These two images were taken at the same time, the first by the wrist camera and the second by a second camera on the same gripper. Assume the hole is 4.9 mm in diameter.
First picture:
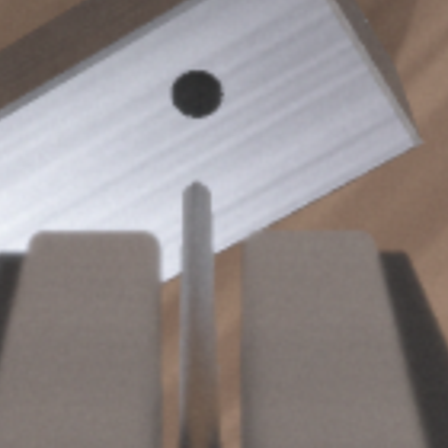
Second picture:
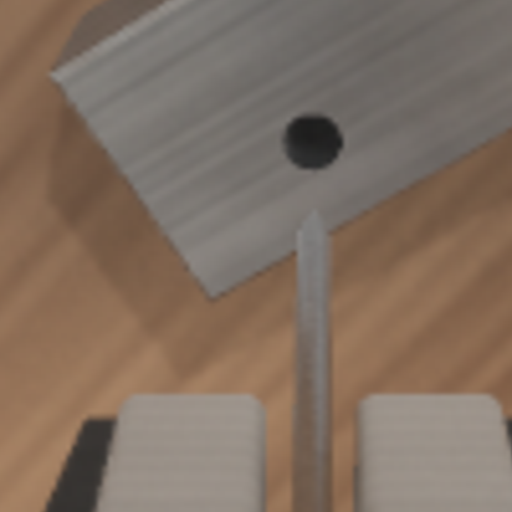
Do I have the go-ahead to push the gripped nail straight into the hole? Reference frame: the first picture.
Not yet. Swing the gripped nail's back end 7° away from the camera, pivoting on its tip. Then push it straight in.
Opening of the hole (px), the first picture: [197, 94]
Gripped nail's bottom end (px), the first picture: [196, 181]
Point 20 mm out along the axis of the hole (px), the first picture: [196, 194]
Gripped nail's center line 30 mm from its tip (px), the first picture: [198, 356]
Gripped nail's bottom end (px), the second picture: [313, 213]
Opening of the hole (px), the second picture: [312, 142]
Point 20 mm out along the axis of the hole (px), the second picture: [313, 237]
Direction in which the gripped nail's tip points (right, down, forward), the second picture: [0.01, -0.48, 0.88]
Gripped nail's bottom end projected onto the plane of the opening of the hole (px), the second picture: [312, 136]
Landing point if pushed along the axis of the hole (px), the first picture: [196, 99]
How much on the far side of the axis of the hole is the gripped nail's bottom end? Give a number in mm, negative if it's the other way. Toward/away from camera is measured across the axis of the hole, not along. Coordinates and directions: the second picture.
-0.5
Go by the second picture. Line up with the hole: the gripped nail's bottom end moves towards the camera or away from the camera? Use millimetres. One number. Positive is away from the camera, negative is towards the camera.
0.5
